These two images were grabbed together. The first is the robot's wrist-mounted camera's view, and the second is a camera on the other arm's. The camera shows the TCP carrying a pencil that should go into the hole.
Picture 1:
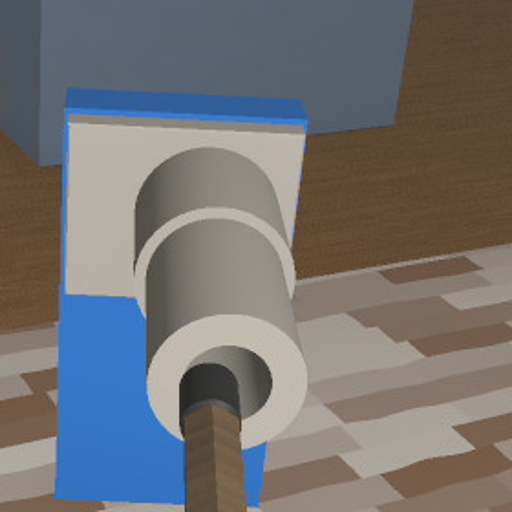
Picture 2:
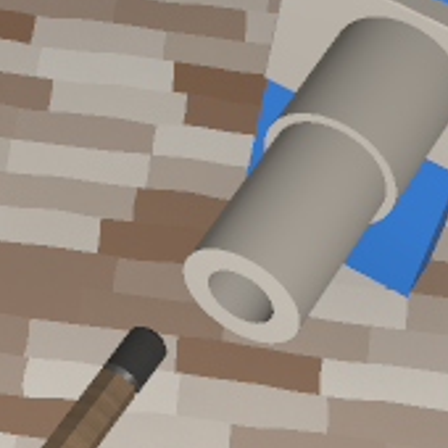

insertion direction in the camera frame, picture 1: [0.00, -0.50, 0.87]
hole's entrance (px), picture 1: [227, 384]
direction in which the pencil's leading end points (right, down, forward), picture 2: [0.55, -0.73, 0.39]
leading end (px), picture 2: [151, 338]
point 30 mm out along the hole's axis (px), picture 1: [241, 507]

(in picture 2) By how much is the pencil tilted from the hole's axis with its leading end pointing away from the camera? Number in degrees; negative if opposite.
-1
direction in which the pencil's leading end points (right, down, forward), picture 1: [0.03, -0.51, 0.86]

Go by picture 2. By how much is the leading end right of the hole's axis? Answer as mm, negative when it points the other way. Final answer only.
-8.5

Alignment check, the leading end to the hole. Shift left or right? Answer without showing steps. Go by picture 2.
right
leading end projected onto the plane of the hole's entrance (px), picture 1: [199, 292]
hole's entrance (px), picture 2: [240, 297]
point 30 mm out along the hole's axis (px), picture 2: [155, 418]
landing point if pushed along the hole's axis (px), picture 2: [225, 235]

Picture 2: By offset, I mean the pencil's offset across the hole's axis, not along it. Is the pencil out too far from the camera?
No

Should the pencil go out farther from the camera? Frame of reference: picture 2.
Yes
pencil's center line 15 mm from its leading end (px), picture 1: [212, 453]
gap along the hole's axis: 24.9 mm
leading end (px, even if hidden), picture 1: [208, 383]

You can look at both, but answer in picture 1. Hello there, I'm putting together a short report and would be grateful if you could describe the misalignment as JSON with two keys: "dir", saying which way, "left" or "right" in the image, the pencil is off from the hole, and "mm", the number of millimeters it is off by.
{"dir": "left", "mm": 2.5}
